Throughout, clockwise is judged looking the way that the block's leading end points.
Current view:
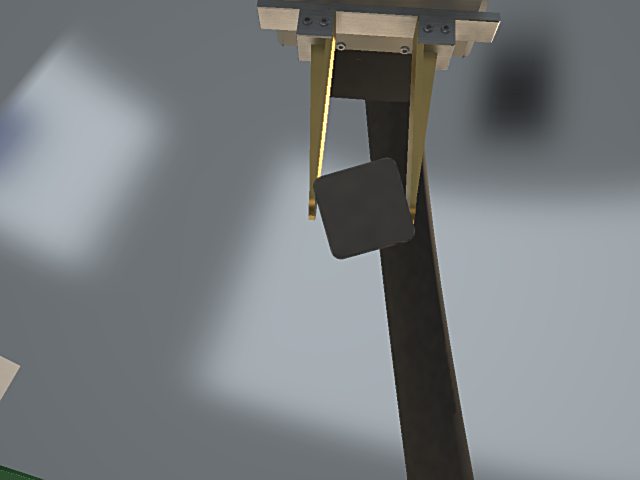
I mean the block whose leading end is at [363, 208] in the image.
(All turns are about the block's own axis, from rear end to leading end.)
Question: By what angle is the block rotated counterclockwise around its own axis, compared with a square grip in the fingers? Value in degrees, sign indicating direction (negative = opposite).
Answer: -20
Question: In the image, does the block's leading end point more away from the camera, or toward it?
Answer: toward
